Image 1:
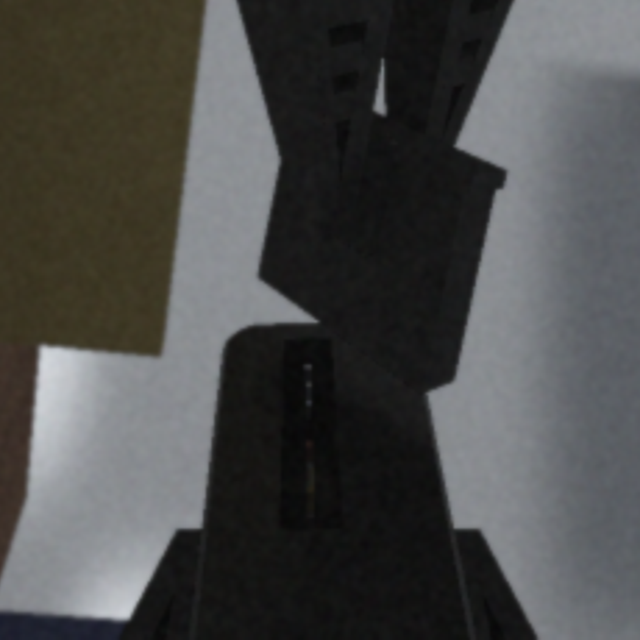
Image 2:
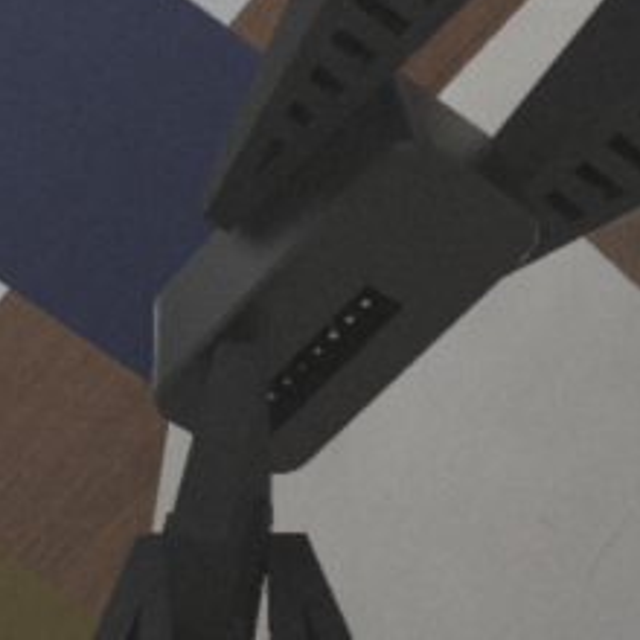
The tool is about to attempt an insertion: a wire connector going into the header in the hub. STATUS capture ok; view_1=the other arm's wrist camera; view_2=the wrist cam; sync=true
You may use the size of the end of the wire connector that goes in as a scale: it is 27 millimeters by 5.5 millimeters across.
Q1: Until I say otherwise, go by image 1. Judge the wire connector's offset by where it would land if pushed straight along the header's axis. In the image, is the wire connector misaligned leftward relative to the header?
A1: No
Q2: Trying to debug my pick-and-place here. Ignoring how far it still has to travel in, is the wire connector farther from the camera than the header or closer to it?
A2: Farther
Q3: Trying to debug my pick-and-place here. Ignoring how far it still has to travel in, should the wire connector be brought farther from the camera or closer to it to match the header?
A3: Closer
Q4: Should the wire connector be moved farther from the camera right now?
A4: No
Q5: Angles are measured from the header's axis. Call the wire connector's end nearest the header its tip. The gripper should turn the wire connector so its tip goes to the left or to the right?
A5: So the tip goes to the right.
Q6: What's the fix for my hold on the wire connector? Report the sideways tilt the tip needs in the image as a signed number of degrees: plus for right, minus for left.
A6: 11°
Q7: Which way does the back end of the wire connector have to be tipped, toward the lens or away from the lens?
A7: Toward the lens
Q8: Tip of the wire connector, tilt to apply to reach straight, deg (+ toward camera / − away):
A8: -9°
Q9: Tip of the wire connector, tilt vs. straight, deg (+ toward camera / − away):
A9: 9°
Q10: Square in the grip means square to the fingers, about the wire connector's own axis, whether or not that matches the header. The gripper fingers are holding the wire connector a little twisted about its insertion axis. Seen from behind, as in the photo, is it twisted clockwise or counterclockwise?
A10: Counterclockwise
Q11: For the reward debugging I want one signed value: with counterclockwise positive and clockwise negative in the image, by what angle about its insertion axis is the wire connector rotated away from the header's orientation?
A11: 41°
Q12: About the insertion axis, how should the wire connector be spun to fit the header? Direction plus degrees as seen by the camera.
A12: CW 41°
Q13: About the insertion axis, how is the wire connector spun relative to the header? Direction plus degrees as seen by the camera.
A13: CCW 41°
